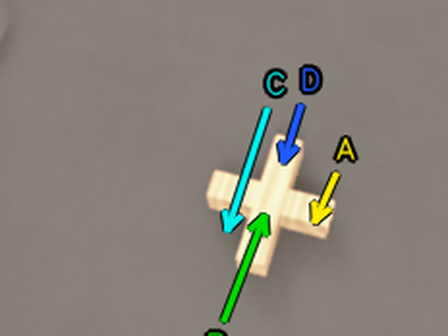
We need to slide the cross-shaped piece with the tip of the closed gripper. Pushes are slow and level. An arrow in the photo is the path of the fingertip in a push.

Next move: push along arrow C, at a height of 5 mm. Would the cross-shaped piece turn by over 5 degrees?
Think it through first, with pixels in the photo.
The push goes from (267, 109) to (227, 229).
In the photo, it goes mostly down.
The center of mass is at (270, 204).
The push's line passes left of the center of mass.
Pushing down, left of the center of mass, turns it counterclockwise.
Answer: Yes.
